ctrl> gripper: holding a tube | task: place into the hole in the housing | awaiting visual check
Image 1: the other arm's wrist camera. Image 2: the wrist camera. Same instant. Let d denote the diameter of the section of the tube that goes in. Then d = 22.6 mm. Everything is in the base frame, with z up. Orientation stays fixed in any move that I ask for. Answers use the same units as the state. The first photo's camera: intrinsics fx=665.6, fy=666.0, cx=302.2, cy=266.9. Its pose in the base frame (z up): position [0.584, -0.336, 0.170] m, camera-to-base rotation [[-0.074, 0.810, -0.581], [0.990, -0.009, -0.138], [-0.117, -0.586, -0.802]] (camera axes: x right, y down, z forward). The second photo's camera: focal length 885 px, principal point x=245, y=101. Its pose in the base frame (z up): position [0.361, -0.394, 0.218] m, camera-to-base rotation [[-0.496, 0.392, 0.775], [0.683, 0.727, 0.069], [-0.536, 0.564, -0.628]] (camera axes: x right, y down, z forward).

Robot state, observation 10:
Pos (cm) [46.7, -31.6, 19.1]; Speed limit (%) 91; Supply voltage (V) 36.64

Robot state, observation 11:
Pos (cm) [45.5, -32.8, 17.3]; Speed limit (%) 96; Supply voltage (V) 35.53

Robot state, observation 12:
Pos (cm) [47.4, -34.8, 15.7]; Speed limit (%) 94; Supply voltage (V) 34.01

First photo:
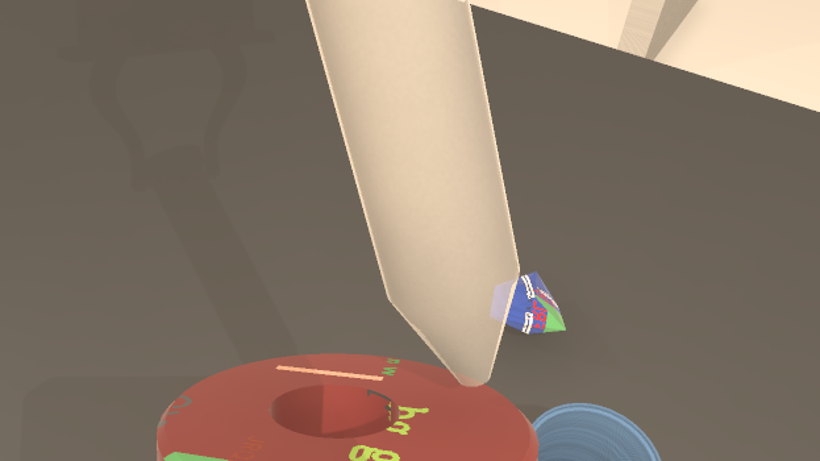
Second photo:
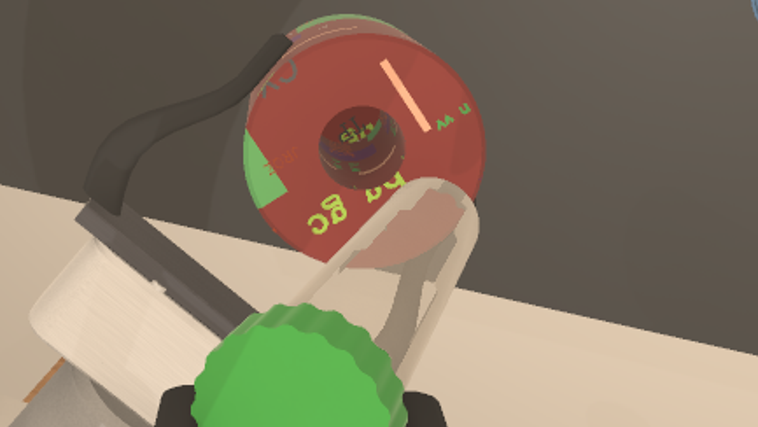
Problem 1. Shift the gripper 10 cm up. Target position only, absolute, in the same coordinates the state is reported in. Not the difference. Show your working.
Now at [47.4, -34.8, 15.7]
Move by [0.0, 0.0, 10.0]
x: 47.4 + 0.0 = 47.4
y: -34.8 + 0.0 = -34.8
z: 15.7 + 10.0 = 25.7
Answer: [47.4, -34.8, 25.7]
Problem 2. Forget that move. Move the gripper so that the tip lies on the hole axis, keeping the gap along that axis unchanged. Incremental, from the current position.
[0.4, -2.5, 0.5]
